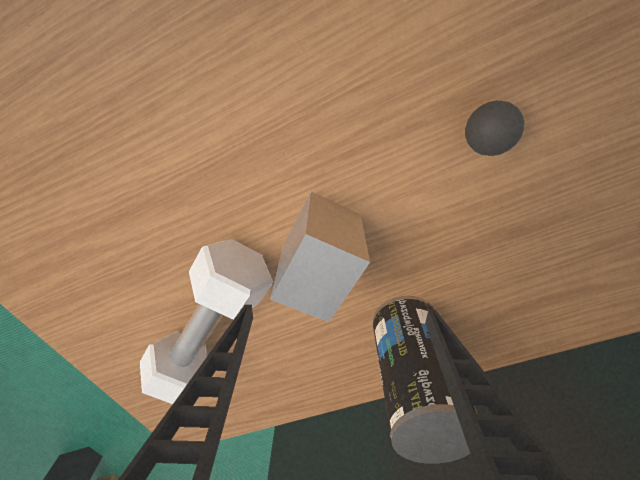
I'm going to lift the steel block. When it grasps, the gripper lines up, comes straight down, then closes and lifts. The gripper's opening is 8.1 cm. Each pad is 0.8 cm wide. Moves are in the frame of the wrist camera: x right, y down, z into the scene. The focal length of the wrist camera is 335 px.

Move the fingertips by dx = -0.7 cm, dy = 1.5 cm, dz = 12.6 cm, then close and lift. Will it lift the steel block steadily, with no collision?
No.

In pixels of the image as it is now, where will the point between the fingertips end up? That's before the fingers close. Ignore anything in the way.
[323, 299]
